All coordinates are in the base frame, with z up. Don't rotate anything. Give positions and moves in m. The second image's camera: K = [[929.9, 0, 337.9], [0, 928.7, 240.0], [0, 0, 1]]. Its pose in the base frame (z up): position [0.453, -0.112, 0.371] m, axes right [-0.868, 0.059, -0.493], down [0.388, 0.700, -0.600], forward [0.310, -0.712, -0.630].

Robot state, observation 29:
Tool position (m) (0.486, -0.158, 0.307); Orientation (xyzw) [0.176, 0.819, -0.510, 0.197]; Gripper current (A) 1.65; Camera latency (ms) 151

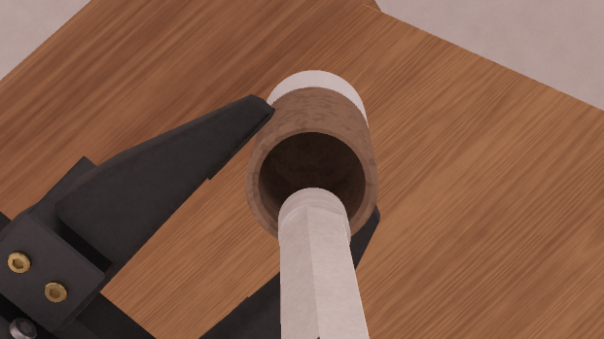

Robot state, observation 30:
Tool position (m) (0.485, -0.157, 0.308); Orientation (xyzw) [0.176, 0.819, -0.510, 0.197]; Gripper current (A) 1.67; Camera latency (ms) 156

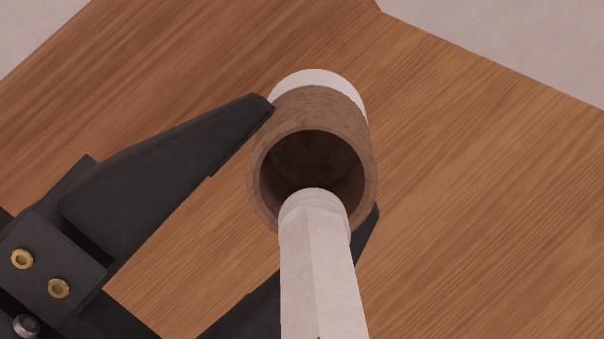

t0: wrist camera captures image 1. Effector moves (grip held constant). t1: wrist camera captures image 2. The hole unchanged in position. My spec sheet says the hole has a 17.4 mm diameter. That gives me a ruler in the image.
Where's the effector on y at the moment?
-0.157
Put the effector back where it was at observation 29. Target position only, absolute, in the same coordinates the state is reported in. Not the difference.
(0.486, -0.158, 0.307)
